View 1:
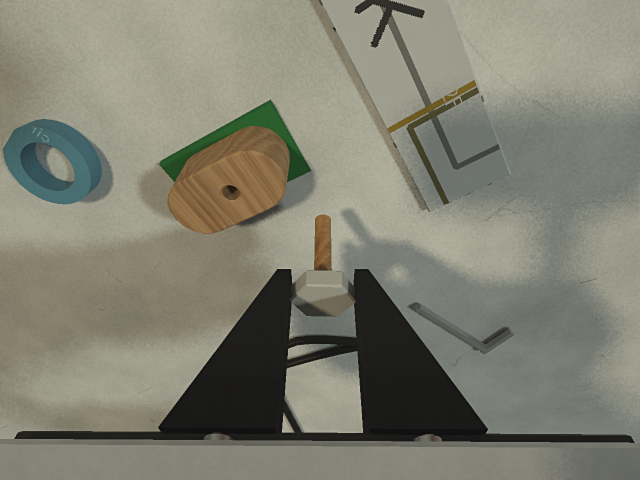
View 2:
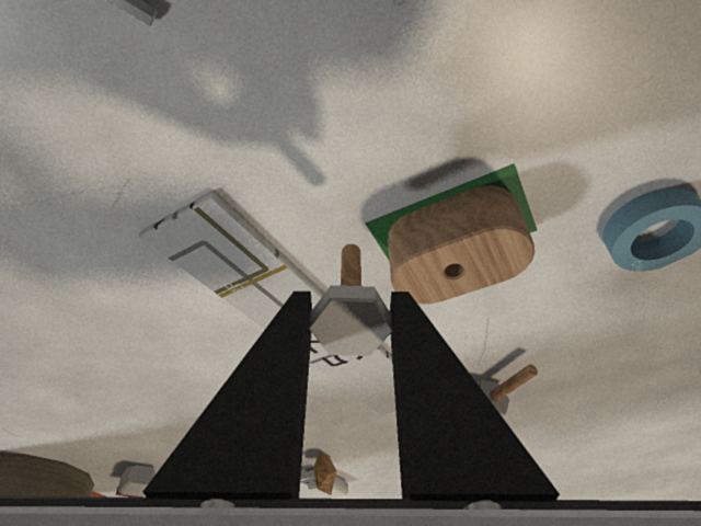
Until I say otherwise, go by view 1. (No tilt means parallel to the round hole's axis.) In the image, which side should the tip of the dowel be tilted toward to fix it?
Right

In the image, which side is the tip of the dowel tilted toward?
Left

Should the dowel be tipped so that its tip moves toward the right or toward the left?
Its tip should move toward the right.

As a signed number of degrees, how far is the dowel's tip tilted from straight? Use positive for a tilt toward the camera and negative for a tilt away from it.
+10°

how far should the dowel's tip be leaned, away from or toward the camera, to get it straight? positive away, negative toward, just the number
+10°

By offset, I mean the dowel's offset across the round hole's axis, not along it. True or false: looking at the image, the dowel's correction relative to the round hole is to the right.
False

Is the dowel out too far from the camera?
Yes
